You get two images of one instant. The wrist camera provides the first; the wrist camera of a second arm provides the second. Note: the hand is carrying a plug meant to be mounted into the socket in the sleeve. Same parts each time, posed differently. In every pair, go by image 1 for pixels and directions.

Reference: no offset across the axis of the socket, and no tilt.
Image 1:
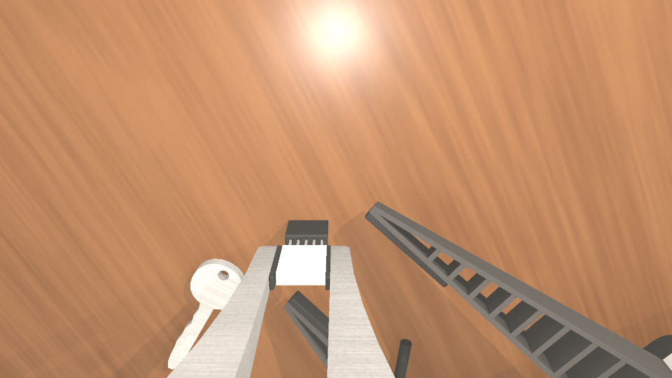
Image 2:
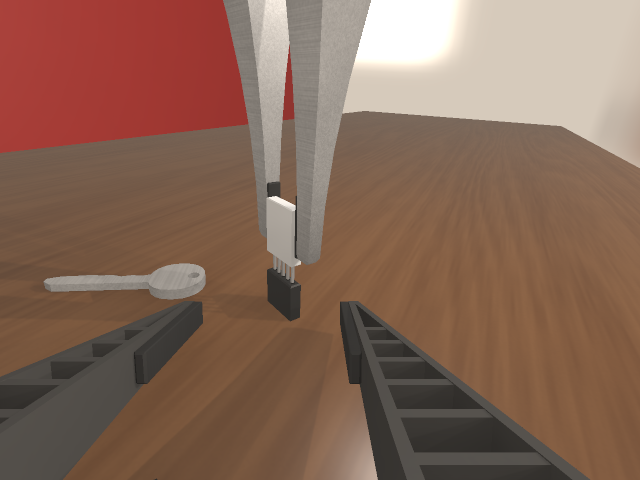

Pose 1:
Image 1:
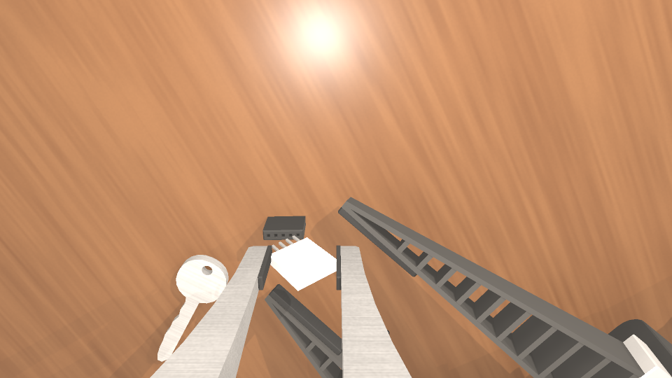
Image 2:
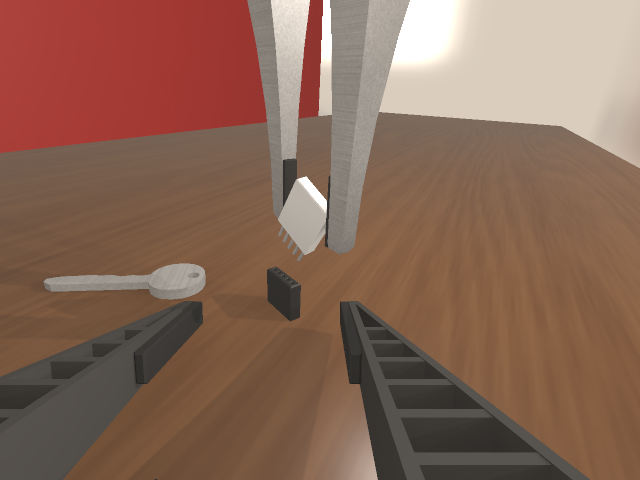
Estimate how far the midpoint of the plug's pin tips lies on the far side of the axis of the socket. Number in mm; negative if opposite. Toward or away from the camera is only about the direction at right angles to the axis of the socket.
-1.8
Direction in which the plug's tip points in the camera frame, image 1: [-0.55, -0.28, 0.79]
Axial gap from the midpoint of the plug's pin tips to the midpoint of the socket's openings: 9.4 mm

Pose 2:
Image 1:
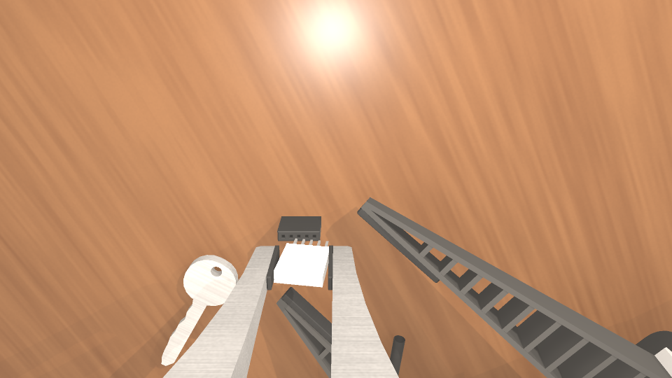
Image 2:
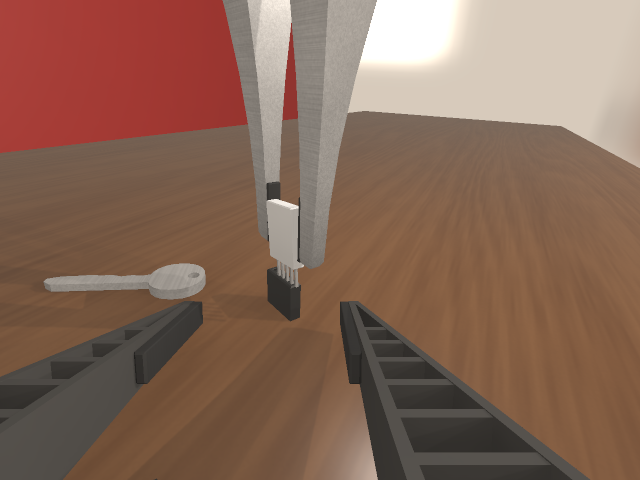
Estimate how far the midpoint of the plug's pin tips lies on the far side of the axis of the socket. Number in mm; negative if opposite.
0.5
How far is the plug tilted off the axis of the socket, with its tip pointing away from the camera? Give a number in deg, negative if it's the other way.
-1
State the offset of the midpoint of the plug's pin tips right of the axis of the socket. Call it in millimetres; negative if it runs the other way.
4.4
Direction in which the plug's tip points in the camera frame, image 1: [0.11, -0.33, 0.94]
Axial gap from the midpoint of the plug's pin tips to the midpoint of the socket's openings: 0.8 mm

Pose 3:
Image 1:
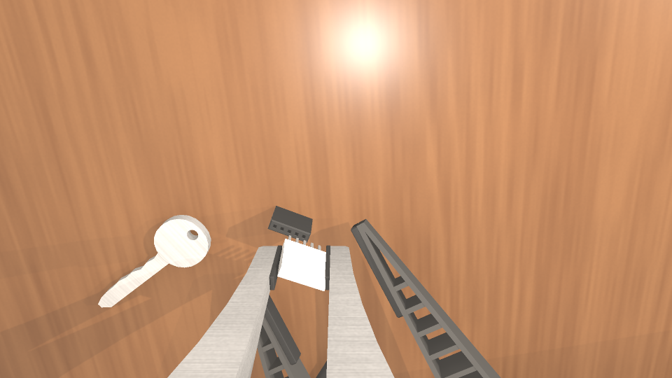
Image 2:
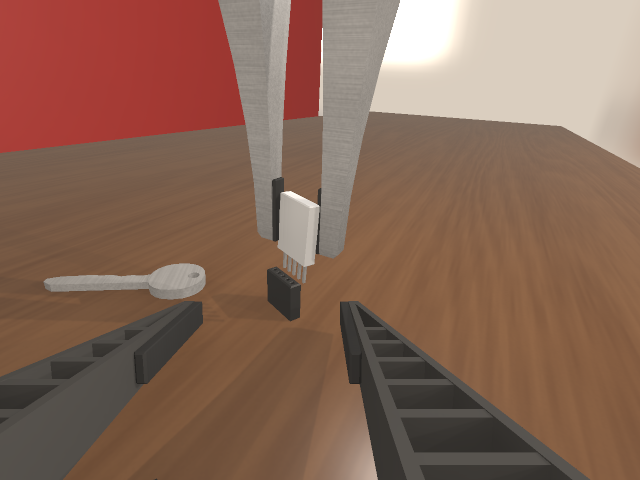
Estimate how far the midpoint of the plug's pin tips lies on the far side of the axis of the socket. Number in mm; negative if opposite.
1.0
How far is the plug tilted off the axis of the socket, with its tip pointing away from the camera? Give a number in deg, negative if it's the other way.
2
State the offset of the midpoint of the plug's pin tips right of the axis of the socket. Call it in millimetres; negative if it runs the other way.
5.5
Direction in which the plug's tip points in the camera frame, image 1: [-0.05, -0.31, 0.95]
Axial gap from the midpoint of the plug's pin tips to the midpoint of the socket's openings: 3.0 mm

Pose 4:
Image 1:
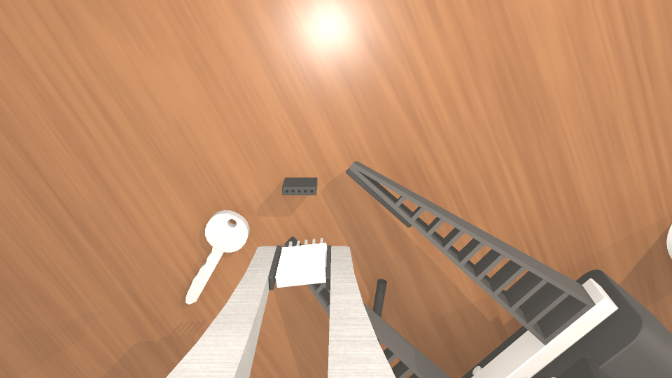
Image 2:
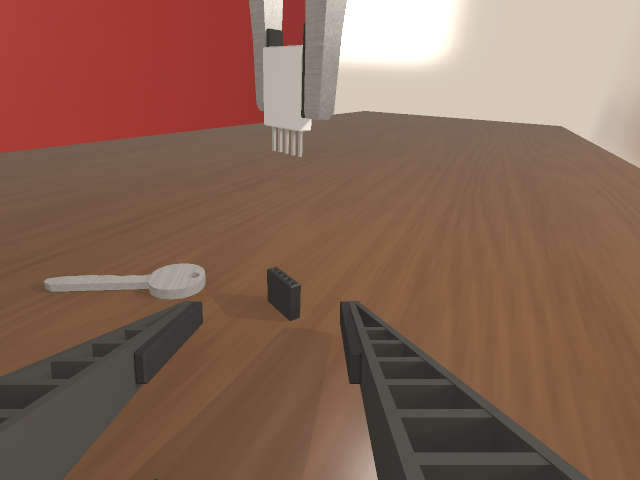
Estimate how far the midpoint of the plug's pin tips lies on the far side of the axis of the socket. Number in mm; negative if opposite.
1.6
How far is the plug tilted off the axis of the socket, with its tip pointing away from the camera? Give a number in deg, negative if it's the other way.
0
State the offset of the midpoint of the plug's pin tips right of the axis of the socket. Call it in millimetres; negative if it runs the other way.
5.8
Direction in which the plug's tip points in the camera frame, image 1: [0.00, -0.33, 0.94]
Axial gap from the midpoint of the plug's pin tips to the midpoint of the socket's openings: 39.1 mm

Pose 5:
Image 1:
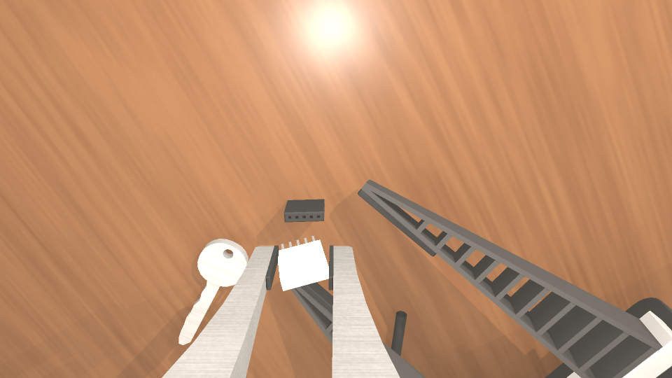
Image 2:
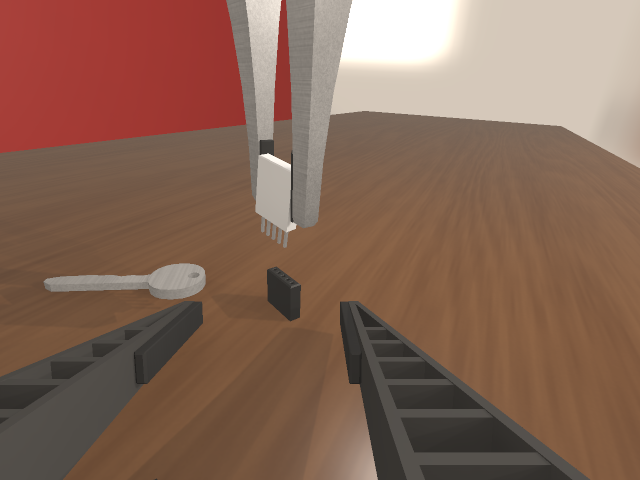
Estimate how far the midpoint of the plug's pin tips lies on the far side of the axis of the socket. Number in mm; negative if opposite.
3.0
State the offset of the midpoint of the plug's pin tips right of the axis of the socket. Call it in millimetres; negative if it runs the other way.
-0.7
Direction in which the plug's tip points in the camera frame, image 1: [-0.18, -0.33, 0.93]
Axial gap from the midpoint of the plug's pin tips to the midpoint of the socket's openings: 12.8 mm
